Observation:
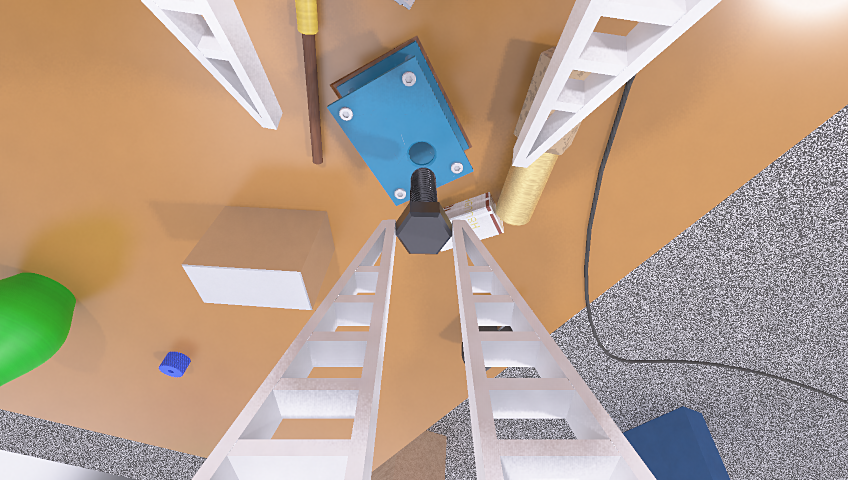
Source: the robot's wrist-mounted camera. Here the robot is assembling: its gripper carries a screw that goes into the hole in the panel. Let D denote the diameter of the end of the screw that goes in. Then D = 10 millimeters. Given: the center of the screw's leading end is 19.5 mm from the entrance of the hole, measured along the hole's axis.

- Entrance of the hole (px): (421, 154)
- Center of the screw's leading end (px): (423, 178)
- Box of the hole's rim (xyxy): [408, 142, 434, 166]
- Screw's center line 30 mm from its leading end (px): (423, 220)
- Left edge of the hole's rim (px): (408, 154)
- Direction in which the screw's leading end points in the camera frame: [-0.01, -0.58, 0.82]
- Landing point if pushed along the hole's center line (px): (423, 154)
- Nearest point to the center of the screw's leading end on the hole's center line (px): (421, 178)
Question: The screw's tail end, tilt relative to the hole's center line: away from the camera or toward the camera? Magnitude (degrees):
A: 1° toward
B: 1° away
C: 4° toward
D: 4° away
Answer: C
